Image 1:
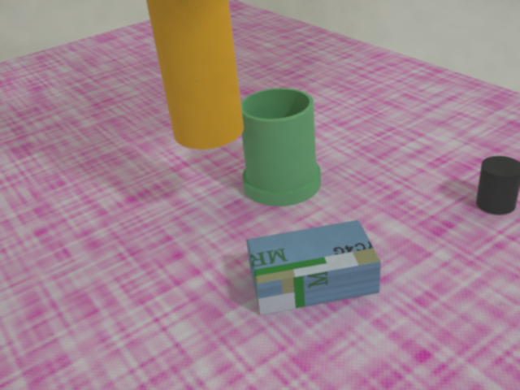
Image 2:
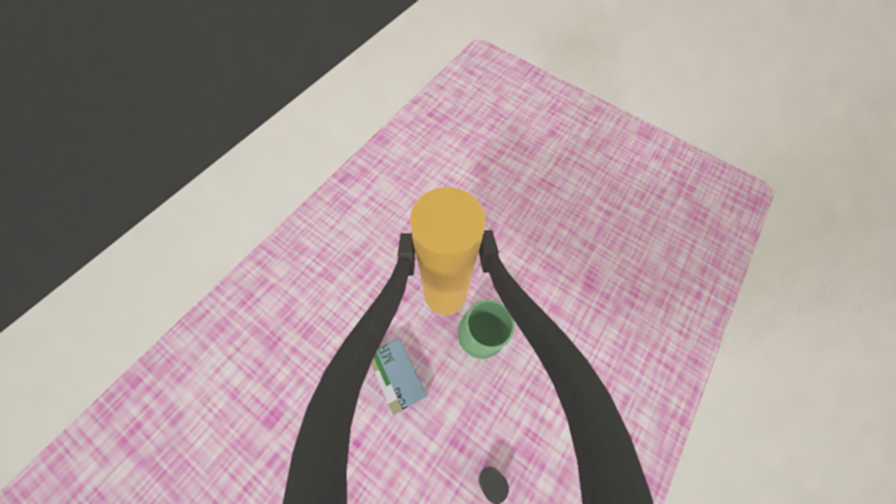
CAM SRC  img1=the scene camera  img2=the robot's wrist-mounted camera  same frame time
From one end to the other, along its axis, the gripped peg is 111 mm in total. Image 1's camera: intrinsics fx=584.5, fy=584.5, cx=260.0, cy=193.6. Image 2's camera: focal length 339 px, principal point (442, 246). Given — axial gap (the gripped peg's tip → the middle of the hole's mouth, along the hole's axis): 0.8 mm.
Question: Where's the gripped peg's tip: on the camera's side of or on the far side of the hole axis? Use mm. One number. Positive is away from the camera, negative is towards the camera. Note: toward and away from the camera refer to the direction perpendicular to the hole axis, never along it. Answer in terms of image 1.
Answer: -19.7
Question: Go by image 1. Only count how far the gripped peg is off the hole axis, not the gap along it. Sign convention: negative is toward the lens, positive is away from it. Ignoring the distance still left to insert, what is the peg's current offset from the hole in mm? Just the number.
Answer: -19.7
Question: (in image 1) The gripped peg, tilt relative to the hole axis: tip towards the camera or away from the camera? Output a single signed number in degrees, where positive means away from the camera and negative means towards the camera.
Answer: 2
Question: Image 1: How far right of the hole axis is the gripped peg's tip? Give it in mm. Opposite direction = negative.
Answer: -29.4
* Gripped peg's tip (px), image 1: (208, 130)
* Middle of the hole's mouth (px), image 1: (275, 103)
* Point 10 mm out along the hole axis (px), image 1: (274, 82)
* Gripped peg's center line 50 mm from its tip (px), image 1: (189, 9)
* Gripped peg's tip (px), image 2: (445, 294)
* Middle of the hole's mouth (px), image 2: (490, 323)
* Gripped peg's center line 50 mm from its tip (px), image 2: (446, 270)
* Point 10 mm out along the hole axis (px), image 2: (492, 320)
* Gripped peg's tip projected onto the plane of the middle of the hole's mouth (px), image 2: (445, 294)
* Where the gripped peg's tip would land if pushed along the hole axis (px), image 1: (208, 132)
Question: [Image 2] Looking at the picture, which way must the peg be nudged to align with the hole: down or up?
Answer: Down
